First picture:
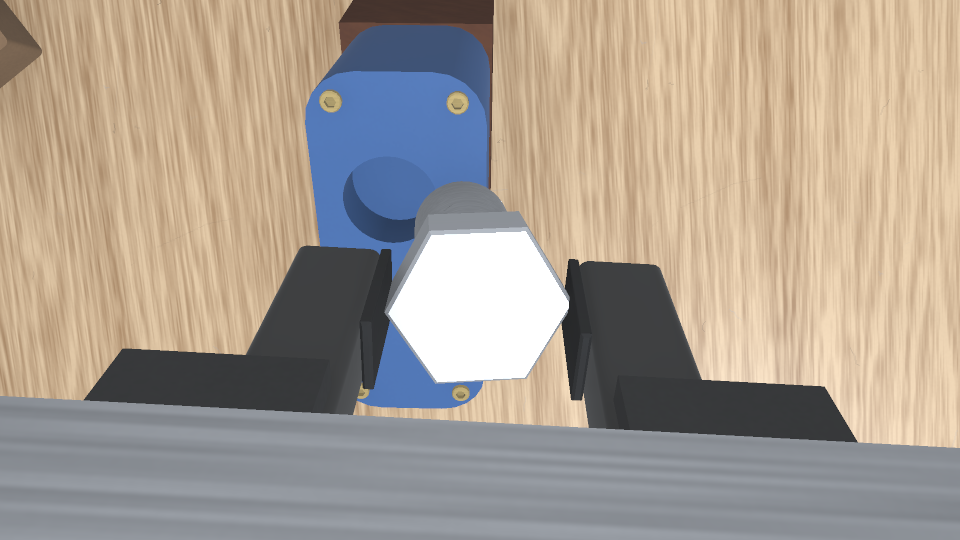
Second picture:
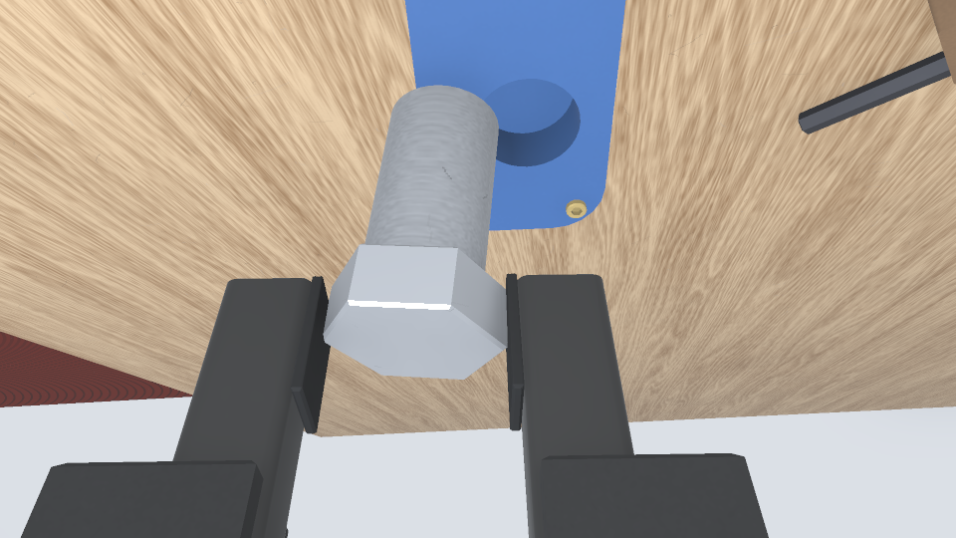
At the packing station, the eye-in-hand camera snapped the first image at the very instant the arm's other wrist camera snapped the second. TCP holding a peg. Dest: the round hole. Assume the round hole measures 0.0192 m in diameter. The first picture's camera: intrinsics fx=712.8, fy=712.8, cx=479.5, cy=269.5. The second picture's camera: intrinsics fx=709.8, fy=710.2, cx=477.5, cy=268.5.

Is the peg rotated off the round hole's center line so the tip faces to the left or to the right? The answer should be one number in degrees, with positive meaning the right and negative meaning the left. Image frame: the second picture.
6
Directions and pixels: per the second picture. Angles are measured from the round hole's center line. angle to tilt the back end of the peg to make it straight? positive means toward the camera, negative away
+11°
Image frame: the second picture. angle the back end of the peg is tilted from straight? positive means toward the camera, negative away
-11°
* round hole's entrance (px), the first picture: [390, 201]
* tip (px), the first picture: [462, 227]
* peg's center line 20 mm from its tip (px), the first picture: [469, 259]
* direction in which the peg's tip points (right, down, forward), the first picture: [-0.08, -0.33, 0.94]
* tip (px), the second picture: [444, 125]
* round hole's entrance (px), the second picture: [527, 125]
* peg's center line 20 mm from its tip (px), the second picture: [430, 218]
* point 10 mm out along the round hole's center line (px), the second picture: [531, 159]
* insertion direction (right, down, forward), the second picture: [-0.01, -0.73, 0.69]
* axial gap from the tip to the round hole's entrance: 4 mm
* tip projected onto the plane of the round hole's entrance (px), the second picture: [445, 111]
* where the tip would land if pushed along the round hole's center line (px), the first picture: [463, 218]
